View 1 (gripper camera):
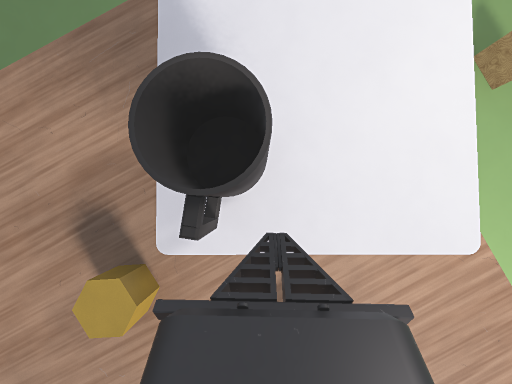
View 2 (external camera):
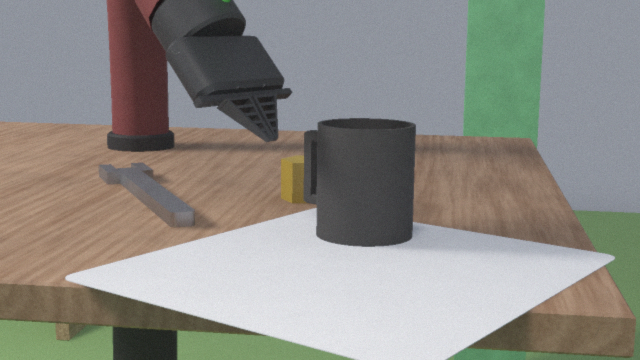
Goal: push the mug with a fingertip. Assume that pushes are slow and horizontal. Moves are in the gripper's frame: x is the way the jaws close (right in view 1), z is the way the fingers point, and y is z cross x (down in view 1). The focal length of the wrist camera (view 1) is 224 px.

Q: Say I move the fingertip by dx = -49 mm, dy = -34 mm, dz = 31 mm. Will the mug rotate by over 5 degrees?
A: Yes

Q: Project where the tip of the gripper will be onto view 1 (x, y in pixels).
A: (199, 159)
